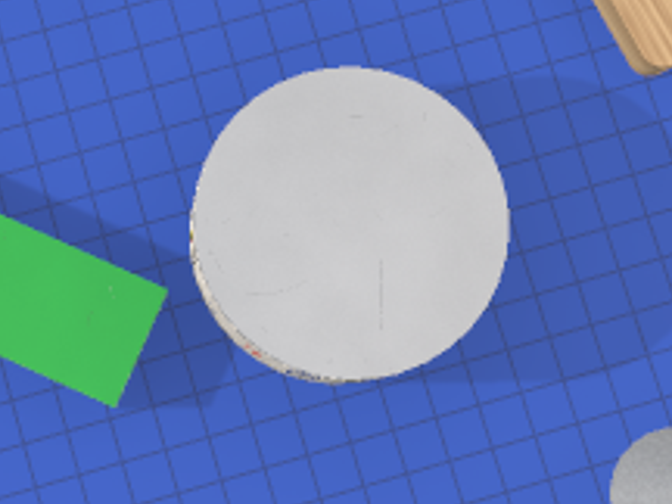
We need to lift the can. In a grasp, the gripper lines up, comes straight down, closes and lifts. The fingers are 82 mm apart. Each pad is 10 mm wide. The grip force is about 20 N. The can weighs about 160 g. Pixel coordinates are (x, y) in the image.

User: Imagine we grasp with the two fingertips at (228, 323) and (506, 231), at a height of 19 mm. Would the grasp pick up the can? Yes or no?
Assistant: No
